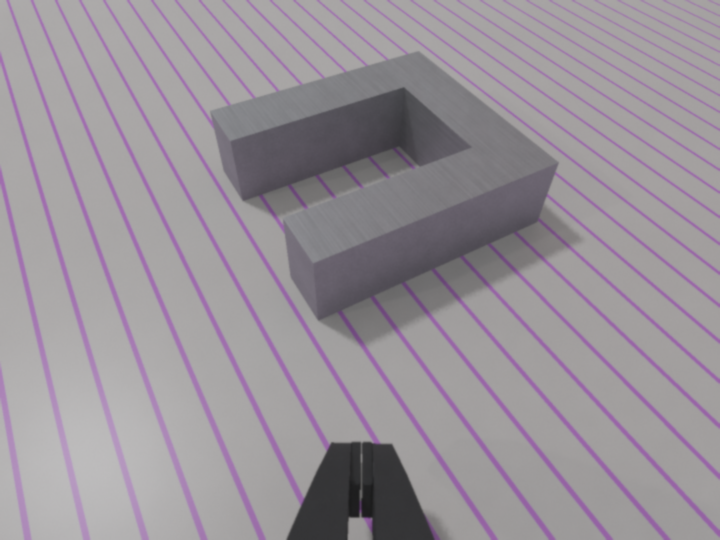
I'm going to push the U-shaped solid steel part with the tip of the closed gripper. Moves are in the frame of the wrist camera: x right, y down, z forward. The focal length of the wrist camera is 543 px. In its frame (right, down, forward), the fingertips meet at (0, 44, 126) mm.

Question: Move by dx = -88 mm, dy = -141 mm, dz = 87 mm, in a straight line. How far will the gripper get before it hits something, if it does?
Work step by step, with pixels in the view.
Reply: Path of the gripper's tip: (361, 457) to (137, 20)
Height above the table: 20 mm to 44 mm
Nothing is in the way.
Answer: All the way

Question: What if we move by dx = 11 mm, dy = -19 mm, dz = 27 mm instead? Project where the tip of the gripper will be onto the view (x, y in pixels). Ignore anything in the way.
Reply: (401, 358)

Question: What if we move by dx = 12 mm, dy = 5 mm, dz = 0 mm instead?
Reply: (413, 480)

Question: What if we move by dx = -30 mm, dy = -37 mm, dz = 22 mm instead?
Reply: (250, 295)

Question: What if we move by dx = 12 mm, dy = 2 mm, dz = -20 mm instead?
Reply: (421, 501)
